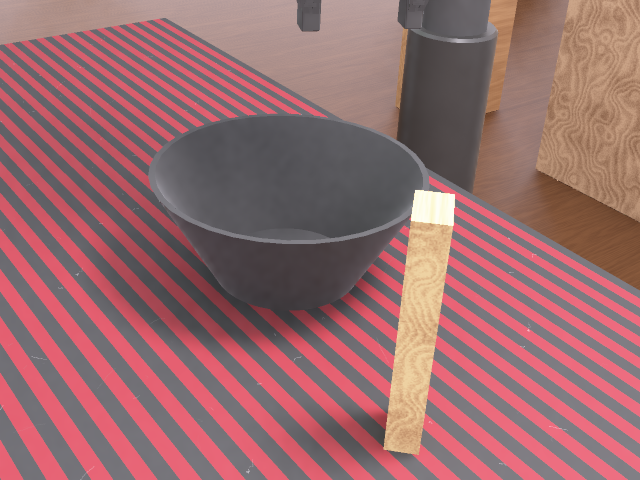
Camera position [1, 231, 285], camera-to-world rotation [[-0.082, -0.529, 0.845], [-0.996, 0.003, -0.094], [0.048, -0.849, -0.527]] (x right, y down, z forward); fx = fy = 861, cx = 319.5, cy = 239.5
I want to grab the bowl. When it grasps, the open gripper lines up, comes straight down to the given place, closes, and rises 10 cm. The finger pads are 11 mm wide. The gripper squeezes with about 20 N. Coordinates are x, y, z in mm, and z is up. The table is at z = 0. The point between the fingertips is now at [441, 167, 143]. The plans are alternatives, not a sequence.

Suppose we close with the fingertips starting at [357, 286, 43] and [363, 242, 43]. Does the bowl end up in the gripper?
No

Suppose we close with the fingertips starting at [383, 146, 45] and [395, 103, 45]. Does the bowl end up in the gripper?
No
